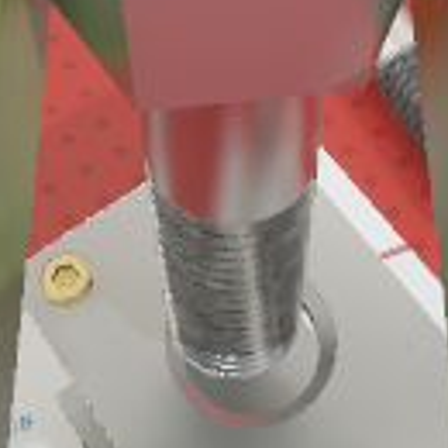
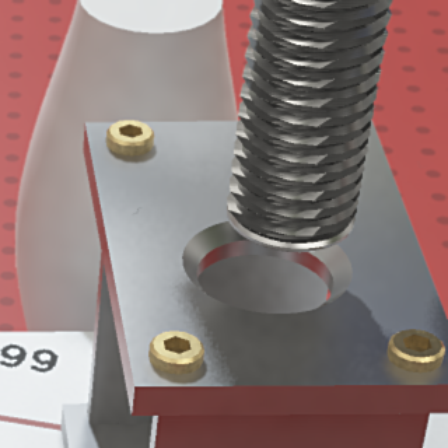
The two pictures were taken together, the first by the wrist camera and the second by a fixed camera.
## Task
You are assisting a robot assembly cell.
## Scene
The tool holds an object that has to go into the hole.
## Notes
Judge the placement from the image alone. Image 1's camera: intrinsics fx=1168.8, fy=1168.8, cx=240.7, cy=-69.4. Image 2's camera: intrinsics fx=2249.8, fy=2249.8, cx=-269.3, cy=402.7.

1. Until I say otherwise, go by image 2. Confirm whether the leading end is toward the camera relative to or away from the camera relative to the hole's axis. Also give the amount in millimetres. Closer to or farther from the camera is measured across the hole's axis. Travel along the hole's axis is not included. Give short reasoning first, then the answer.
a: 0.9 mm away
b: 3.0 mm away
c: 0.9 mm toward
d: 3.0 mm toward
Image 2: leading end at [289, 218], hole at [266, 264]
Image 1: leading end at [233, 314], hole at [251, 338]
Let g be the gap along the axis, d the offset away from image 2's camera, and s the offset to the right in image 2
s ≈ 1.9 mm
In image 2 it looks 5.9 mm out along the axis: 0.83 g + 0.56 d = 5.9
In image 1 it looks 2.6 mm out along the axis: 0.33 g - 0.86 d - 0.39 s = 2.6
Solving: g = 7.7 mm, d = -0.9 mm
Answer: c
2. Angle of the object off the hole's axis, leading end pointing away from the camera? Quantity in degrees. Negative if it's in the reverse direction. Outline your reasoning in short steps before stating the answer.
Leading end at [289, 218]
20 mm back along its center line: [310, 77]
If it were straight, that would be at [310, 77]
The difference has a component of 0.0 px away from the camera
At about 4.25 px/mm, that's 0.0 / 4.25 = 0.0 mm
Its top leans asin(0.0 / 20) = 0° that way
Answer: 0
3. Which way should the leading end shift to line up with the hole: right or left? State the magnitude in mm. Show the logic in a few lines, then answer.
Leading end at [289, 218], hole at [266, 264]
Gap along the axis ≈ 7.8 mm
Pushed straight in, it lands at [281, 270]
Its miss has a component of 15.7 px right
Scale that way ≈ 8.17 px/mm
Offset = 15.7 / 8.17 = 1.9 mm
Answer: left, 1.9 mm
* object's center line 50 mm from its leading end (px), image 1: [231, 96]
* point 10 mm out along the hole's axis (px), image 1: [251, 308]
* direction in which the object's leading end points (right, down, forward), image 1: [0.00, 0.62, 0.79]
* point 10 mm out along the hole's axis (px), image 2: [276, 197]
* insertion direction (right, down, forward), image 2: [0.03, 0.78, 0.62]
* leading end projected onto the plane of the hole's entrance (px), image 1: [233, 337]
